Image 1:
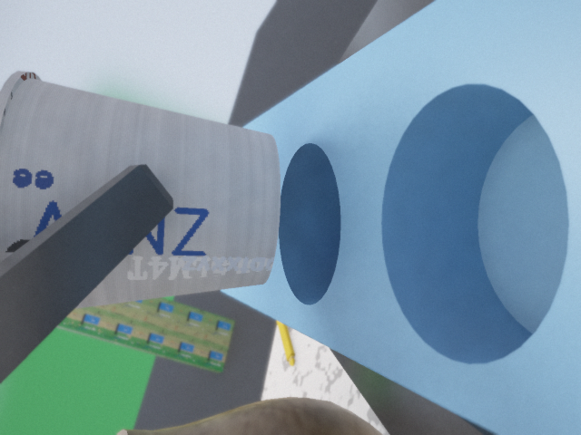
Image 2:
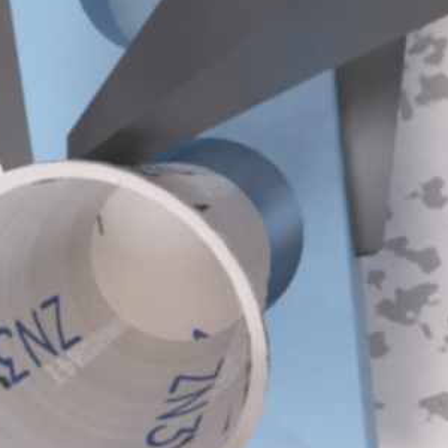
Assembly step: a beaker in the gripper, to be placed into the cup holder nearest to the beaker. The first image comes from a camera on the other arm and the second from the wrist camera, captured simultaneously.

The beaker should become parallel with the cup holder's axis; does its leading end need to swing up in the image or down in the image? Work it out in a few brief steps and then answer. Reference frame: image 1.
Leading end at (264, 209)
50 mm back along its center line: (64, 199)
If it were straight, that would be at (60, 205)
The difference has a component of 6.9 px up in the image
At about 4.16 px/mm, that's 6.9 / 4.16 = 1.7 mm
Its back end leans asin(1.7 / 50) = 2° that way, so its leading end points down in the image
=> up
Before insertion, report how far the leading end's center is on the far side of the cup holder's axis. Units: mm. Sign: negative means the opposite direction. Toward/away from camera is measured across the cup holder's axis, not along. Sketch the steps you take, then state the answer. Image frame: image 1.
Image 1: leading end at (264, 209), cup holder at (305, 223)
Image 2: leading end at (174, 256), cup holder at (202, 236)
Let g be the gap along the axis, d the offset away from image 1's camera, and s the offset downward in image 1
s ≈ -3.8 mm
In image 1 it looks 10.9 mm out along the axis: 0.92 g + 0.38 d + 0.01 s = 10.9
In image 2 it looks 1.4 mm across the axis (down is positive): 0.95 d + 0.32 s = 1.4
Solving: g = 10.8 mm, d = 2.8 mm
=> 2.8
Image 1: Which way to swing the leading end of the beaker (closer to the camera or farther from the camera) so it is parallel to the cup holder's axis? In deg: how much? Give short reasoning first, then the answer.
If it were straight, the beaker would be seen about 72° from end-on
It's seen about 80° from end-on
Its back end leans 80 - 72 = 8° farther from the camera, so its leading end points closer to the camera
=> farther, 8°
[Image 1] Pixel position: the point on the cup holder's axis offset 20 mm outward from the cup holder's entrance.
(233, 223)
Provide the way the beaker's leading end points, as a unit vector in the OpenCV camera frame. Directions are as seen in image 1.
[0.97, 0.05, 0.23]
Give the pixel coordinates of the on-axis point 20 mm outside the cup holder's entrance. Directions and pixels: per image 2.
(179, 246)
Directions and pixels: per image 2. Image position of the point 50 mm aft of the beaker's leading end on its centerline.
(93, 332)
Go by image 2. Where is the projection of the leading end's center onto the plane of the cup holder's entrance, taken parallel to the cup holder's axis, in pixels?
(186, 250)
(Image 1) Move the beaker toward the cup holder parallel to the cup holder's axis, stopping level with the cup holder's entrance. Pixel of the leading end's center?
(301, 209)
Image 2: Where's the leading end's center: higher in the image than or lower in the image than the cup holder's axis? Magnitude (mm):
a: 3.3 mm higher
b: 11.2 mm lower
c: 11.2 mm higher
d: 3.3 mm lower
d
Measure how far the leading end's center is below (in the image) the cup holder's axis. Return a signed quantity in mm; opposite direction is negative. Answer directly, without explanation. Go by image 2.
3.3
